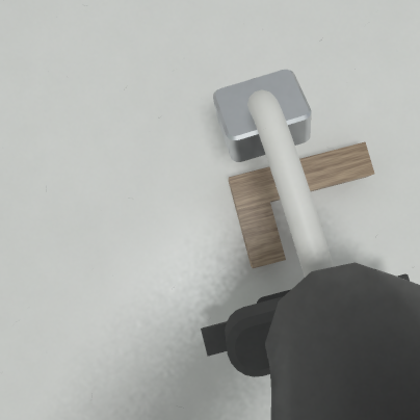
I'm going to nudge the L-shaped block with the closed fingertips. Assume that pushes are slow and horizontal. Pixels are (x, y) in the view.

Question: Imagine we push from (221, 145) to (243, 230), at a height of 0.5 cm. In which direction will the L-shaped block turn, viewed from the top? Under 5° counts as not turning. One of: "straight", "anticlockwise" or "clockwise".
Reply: anticlockwise

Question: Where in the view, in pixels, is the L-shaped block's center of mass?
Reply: (288, 194)
